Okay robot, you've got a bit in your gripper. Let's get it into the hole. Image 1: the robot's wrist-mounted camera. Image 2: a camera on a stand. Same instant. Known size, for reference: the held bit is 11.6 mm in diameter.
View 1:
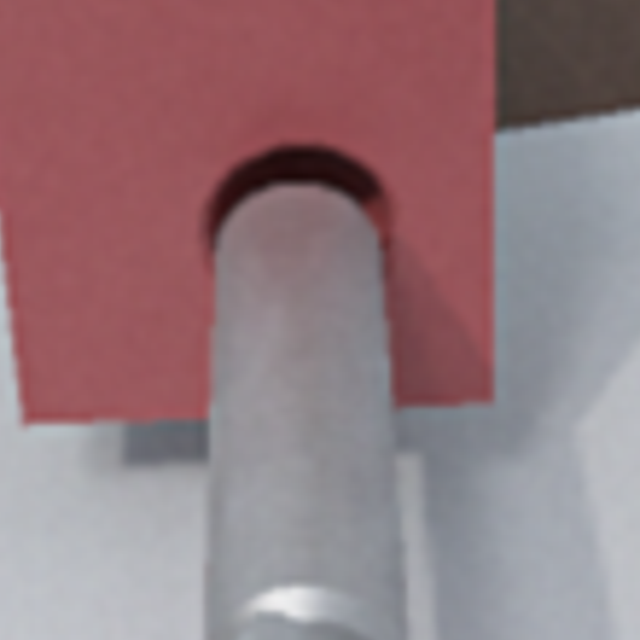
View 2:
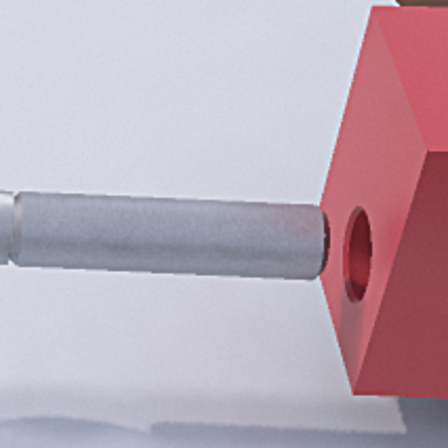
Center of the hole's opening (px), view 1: [301, 233]
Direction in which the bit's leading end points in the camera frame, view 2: [1.00, 0.05, -0.04]
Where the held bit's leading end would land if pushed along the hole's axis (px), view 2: [359, 244]
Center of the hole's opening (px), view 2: [356, 255]
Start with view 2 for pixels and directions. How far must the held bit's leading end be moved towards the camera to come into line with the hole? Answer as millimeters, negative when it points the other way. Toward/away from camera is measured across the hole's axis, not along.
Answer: -1.0
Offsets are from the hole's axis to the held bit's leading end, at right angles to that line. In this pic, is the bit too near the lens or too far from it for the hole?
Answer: Too near
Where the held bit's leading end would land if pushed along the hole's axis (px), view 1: [295, 210]
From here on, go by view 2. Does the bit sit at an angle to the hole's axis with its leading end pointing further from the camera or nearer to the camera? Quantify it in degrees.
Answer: Nearer, 1°
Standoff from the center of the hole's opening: 5.6 mm
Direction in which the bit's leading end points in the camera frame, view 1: [0.01, -0.53, 0.85]
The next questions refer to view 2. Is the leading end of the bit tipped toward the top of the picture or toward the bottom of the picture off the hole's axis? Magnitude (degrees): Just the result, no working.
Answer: Down, 1°
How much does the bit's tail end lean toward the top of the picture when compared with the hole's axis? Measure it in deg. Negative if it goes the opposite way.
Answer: 1
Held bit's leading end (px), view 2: [321, 243]
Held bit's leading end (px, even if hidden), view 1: [298, 249]
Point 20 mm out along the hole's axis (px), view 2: [225, 250]
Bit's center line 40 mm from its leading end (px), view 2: [58, 230]
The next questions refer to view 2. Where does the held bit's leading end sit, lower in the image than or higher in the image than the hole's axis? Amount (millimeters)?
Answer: Higher, 1.7 mm
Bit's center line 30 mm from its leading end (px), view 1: [303, 497]
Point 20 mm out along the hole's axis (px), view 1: [309, 382]
